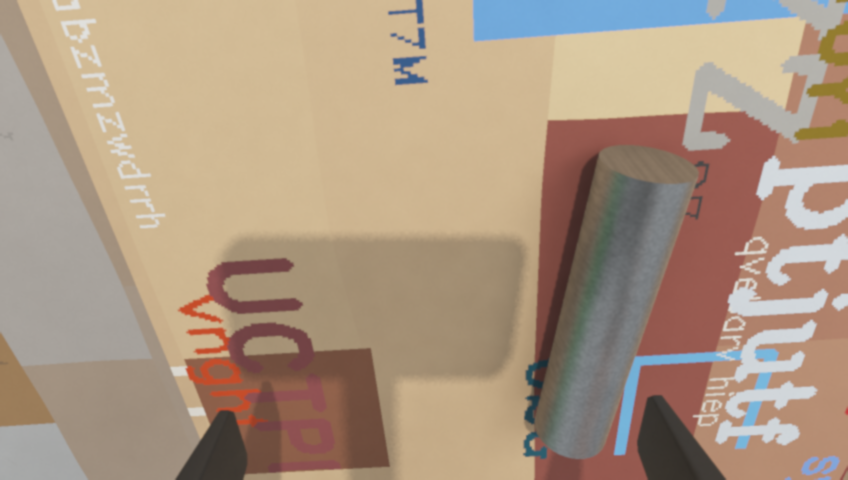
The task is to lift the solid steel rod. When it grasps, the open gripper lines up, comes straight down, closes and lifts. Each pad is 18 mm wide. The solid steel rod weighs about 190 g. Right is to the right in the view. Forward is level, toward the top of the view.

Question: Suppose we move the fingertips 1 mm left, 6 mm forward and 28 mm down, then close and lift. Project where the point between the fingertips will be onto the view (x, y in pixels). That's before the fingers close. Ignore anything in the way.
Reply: (431, 322)

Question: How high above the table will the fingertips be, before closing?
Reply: 8 mm

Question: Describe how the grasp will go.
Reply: A finger hits the solid steel rod on the way in.
